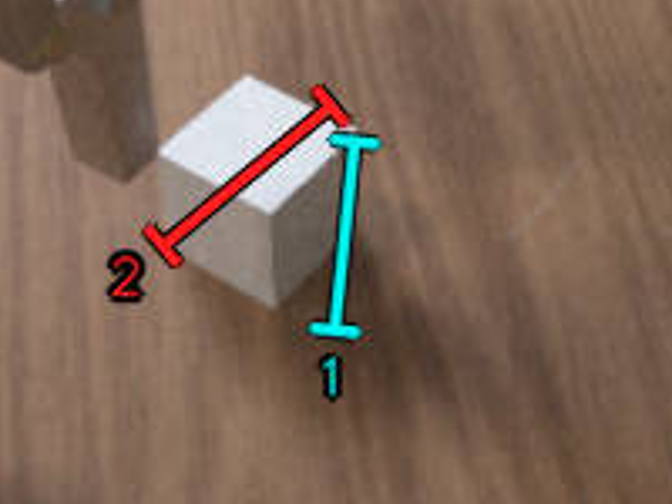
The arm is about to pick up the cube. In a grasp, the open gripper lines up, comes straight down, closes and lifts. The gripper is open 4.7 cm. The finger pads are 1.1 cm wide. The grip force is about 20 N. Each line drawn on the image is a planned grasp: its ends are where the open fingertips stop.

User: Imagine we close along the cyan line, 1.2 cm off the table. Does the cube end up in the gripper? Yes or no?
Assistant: No
